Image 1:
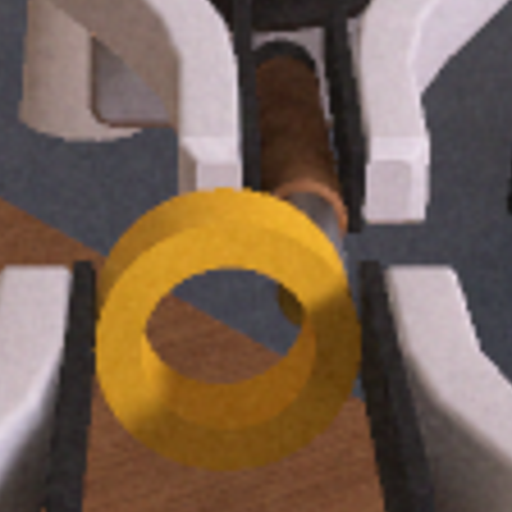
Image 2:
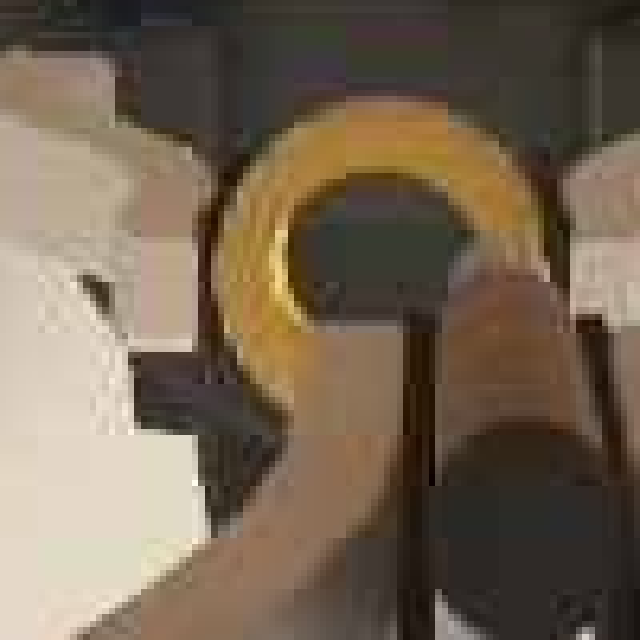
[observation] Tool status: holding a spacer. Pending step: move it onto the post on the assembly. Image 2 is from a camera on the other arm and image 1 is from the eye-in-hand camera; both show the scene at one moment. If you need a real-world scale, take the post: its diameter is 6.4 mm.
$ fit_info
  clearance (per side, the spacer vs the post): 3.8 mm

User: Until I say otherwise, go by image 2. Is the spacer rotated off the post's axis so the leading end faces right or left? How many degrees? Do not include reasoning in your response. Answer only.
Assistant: left, 2°

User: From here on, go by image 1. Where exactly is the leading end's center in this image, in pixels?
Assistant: (222, 307)

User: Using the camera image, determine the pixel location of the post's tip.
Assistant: (314, 295)

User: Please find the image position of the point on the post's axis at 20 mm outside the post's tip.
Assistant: (329, 393)

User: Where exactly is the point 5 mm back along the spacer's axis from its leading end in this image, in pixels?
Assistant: (225, 330)

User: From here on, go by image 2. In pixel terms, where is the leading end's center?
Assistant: (377, 276)

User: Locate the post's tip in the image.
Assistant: (500, 282)

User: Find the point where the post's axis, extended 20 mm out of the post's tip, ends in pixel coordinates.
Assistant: (495, 235)

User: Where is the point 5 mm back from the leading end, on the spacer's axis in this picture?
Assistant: (382, 263)

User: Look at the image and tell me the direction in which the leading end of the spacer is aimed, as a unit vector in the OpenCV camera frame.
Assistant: [-0.04, 0.08, -1.00]

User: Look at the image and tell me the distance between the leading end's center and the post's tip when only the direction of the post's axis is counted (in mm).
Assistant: 3 mm

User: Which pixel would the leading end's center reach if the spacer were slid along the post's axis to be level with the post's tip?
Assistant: (377, 283)

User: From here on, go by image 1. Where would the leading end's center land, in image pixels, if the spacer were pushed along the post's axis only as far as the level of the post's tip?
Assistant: (221, 295)
